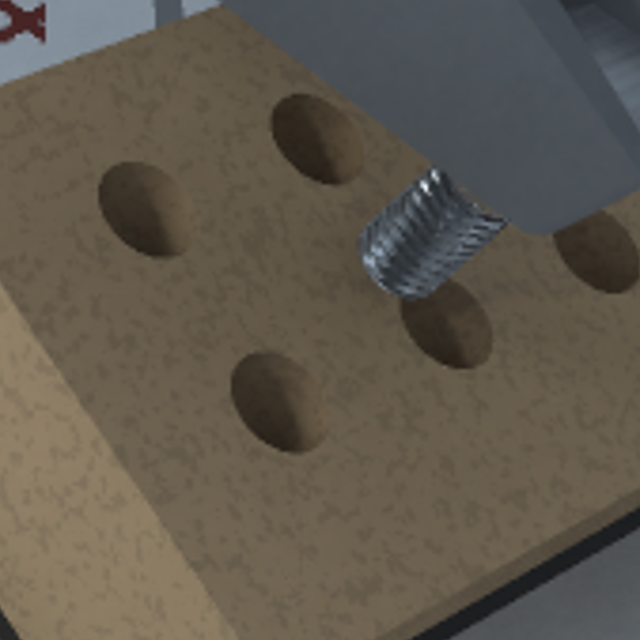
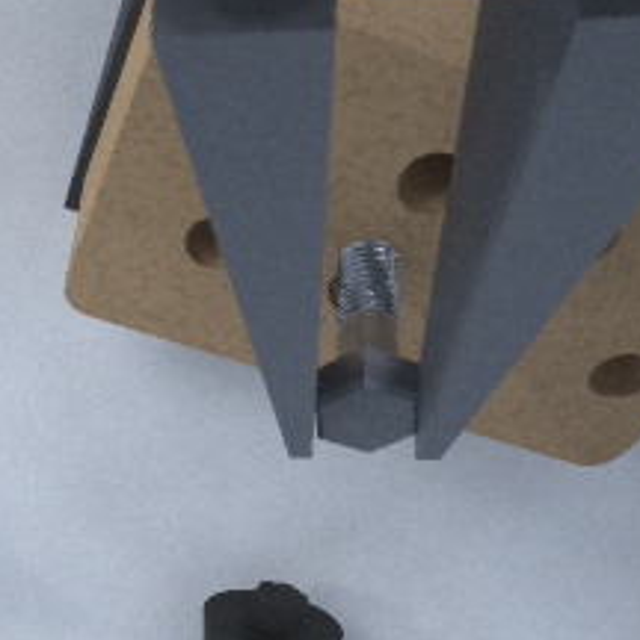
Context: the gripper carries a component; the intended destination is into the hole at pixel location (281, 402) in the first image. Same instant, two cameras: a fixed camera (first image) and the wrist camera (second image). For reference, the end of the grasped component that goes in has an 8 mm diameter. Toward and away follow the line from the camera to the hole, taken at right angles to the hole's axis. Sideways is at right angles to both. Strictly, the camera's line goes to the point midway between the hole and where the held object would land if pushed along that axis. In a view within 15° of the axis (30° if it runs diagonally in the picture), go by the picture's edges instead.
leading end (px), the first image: [395, 262]
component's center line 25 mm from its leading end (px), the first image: [583, 92]
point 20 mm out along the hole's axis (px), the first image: [426, 273]
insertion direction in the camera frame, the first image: [-0.37, 0.41, 0.83]
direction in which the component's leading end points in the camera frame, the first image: [-0.37, 0.41, 0.83]
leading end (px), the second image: [367, 260]
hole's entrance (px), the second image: [219, 244]
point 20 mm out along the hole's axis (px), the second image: [209, 353]
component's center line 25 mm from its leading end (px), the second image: [367, 402]
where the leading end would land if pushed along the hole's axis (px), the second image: [367, 253]
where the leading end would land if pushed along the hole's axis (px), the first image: [386, 270]

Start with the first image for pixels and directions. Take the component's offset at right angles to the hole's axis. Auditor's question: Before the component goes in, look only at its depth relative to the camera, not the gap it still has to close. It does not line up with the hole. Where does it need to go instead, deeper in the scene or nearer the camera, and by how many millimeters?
Nearer the camera, 20 mm

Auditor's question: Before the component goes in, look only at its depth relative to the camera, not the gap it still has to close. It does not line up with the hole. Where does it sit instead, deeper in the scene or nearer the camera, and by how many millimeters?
Deeper in the scene, 20 mm

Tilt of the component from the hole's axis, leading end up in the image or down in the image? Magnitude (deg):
0 degrees

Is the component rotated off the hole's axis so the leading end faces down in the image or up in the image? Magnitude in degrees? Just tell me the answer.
0 degrees
